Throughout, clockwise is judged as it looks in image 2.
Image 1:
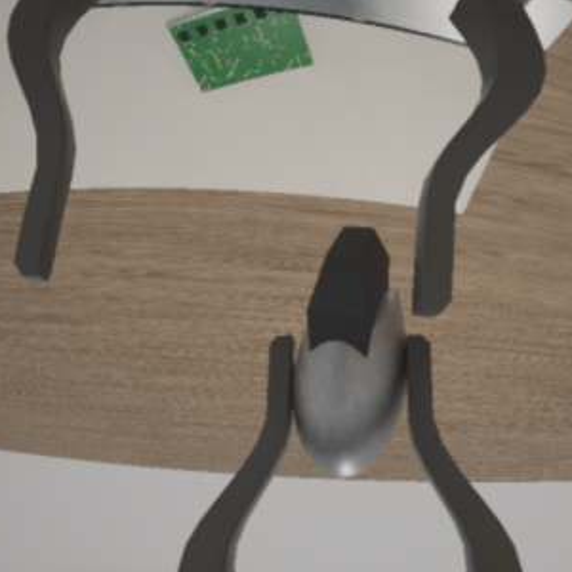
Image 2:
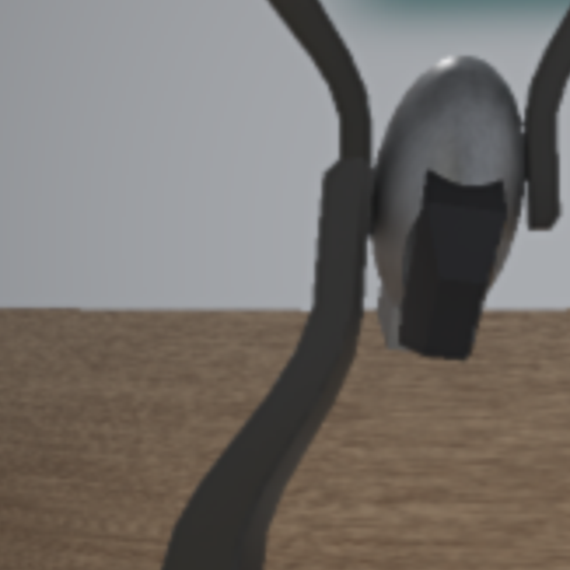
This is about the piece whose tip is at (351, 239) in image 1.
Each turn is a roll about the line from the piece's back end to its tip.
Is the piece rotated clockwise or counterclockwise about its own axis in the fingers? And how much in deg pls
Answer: Clockwise, 12°
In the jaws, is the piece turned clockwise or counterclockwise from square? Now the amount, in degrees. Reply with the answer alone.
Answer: Clockwise, 12°
